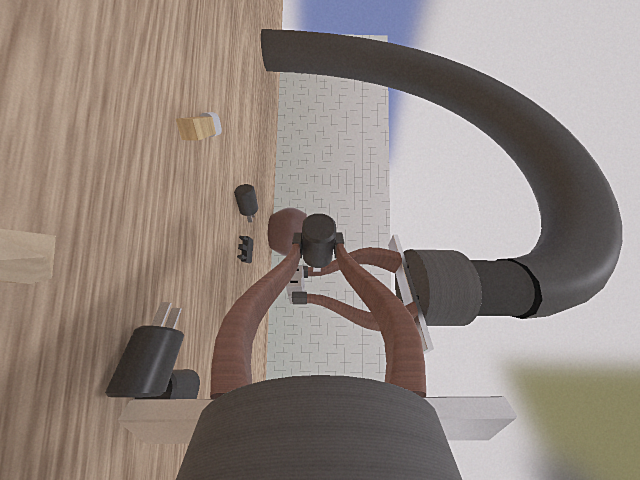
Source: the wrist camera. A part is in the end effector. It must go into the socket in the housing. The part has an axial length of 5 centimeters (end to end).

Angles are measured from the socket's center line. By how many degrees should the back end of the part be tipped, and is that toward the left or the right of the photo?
2.5°, toward the left.

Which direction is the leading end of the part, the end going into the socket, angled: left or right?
left

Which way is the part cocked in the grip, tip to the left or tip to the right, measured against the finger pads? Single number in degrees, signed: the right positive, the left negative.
-2.5
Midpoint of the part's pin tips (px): (316, 264)
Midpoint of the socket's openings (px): (294, 275)
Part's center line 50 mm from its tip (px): (319, 226)
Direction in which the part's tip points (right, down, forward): [-0.05, 0.64, 0.77]
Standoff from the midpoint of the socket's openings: 16 mm
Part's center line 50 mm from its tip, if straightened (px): (316, 226)
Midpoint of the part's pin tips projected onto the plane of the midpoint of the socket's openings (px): (316, 273)
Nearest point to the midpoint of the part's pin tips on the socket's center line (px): (292, 266)
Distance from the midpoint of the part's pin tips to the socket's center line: 21 mm
